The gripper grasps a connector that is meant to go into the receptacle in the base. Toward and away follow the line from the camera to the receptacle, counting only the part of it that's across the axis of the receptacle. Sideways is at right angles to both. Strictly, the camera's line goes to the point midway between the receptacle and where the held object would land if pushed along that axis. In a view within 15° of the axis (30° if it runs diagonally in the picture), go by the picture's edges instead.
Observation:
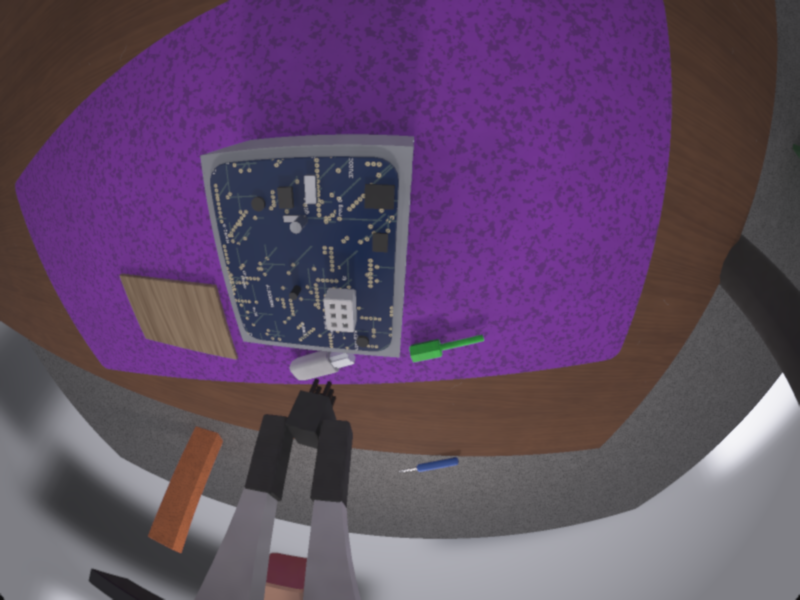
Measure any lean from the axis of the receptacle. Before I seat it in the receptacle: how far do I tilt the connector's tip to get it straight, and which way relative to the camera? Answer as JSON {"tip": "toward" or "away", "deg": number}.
{"tip": "away", "deg": 8}

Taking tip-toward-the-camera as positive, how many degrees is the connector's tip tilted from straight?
8 degrees

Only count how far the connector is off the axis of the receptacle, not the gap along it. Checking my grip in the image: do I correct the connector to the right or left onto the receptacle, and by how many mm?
Left, 3.6 mm

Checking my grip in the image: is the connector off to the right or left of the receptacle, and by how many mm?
Right, 3.6 mm

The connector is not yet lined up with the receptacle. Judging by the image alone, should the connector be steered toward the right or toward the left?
Toward the left

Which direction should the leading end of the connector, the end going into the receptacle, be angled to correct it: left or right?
left

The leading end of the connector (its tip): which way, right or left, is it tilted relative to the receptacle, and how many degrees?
Right, 6°

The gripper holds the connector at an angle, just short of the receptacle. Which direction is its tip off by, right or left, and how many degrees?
Right, 6 degrees

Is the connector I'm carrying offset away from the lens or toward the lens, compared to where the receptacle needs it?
It's offset away from the lens.
